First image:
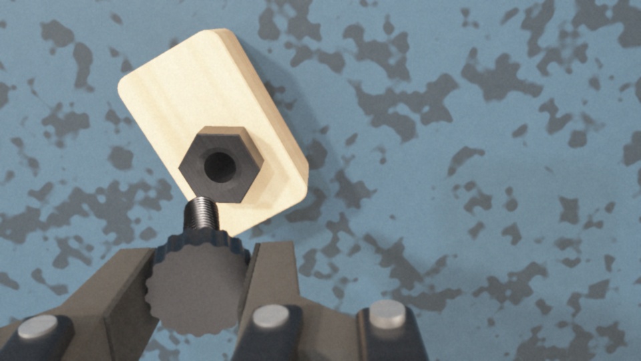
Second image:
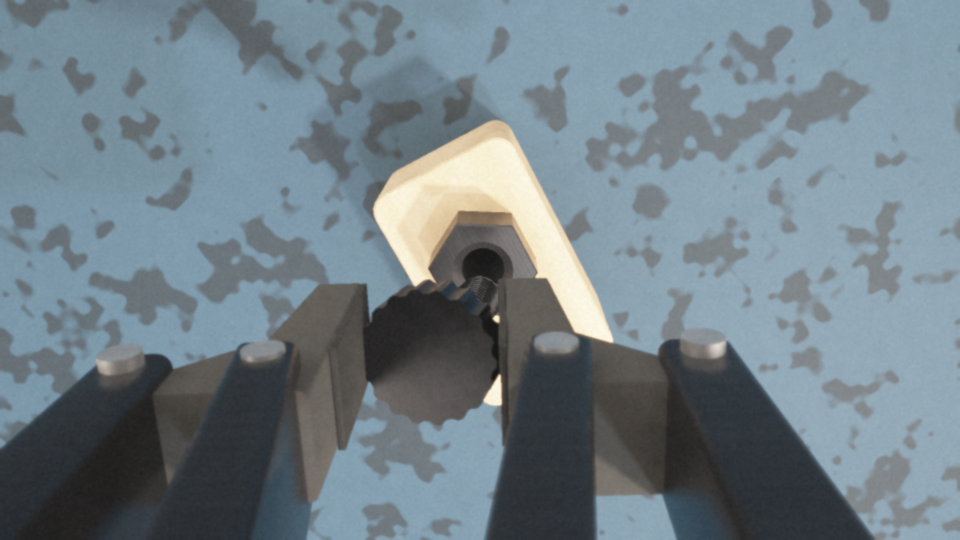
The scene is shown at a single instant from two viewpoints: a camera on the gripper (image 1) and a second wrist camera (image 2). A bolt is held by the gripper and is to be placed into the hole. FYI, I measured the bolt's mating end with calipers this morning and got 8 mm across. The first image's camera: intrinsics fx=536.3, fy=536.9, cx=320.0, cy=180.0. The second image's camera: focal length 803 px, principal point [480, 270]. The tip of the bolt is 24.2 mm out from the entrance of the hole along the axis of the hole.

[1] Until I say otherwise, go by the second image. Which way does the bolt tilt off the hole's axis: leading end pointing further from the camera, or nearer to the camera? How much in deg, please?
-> Further, 5°

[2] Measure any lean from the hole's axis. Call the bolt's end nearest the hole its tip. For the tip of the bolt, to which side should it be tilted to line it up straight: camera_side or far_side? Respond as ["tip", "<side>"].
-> ["tip", "camera_side"]

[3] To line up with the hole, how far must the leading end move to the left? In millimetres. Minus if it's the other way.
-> -0.3

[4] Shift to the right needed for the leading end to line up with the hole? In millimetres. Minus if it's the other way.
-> 0.3

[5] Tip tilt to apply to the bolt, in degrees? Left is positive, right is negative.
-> +12°

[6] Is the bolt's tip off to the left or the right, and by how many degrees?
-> The right, 12°

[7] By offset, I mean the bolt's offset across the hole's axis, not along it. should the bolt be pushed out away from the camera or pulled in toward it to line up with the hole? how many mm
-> pushed out away from the camera, 3.1 mm

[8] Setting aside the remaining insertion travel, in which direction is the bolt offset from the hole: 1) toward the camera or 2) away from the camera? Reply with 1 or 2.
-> 1
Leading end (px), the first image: [201, 211]
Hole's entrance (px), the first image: [218, 169]
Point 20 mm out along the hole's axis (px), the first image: [203, 192]
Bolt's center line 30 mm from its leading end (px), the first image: [202, 281]
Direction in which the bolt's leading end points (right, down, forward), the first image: [-0.21, -0.37, 0.91]
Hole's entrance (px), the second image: [482, 271]
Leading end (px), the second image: [480, 297]
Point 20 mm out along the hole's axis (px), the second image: [481, 306]
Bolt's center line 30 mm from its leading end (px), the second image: [432, 351]
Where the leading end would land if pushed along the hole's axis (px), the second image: [482, 256]
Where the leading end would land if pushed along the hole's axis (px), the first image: [220, 180]
